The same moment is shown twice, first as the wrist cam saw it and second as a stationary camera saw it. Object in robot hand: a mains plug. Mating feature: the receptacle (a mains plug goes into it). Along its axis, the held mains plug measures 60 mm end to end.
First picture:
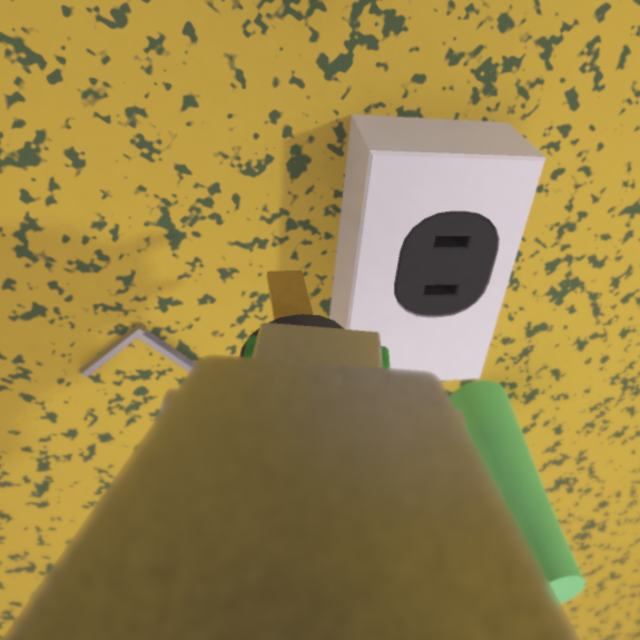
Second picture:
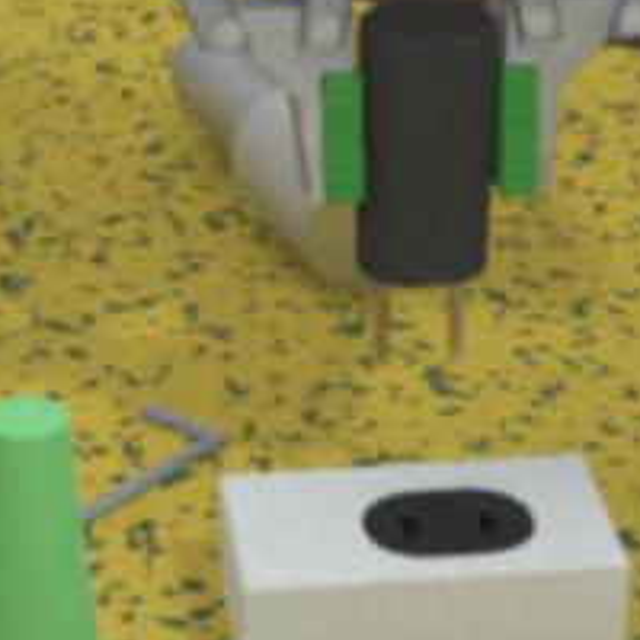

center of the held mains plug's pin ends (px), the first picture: x=282, y=300
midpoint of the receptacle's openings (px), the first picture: x=446, y=267
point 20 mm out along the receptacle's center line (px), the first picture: x=478, y=325
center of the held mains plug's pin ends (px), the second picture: x=418, y=355
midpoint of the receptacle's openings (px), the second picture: x=448, y=521
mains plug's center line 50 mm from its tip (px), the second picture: x=426, y=77
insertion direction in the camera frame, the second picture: [-0.01, 0.83, 0.56]
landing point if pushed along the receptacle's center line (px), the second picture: x=417, y=417
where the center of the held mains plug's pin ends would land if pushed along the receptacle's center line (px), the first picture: x=278, y=266
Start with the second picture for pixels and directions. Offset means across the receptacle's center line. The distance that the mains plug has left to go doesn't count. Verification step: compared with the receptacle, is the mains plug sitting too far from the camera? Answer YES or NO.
YES
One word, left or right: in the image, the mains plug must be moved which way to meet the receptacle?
right
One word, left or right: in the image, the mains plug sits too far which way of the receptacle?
left
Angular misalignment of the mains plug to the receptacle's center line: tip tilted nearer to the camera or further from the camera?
further
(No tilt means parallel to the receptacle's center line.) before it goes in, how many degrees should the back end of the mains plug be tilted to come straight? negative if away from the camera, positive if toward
-3°
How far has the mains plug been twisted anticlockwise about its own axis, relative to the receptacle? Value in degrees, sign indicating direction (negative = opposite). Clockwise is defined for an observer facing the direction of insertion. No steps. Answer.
0
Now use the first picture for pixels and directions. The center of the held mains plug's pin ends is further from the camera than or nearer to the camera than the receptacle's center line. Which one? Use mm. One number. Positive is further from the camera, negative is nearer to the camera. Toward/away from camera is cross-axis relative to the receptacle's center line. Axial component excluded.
-14.6
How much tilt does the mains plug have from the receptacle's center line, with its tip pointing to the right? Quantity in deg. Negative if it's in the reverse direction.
-2
